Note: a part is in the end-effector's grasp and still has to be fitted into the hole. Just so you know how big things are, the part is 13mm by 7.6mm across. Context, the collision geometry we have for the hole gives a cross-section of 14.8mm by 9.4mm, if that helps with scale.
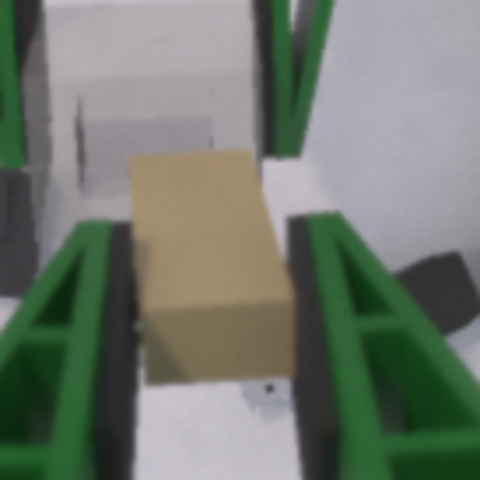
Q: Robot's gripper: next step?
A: Tilt the part's back end 3.7° left and 3.3° to the far side, pivoting on its tip. Move the part 4.9 mm left and 0.9 mm to the near side. Then push it straight in.

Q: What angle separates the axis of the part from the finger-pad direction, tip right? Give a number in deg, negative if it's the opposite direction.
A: -3.9
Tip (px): (190,185)
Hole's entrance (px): (145,160)
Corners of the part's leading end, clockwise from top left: (127,155), (250,148), (251,213), (131,221)
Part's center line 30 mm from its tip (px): (214,316)

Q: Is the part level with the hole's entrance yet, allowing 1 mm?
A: No
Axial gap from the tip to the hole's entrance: 3.9 mm
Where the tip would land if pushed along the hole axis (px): (190,169)
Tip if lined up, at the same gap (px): (144,175)
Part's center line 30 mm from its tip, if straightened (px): (191,333)
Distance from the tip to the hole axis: 5.0 mm
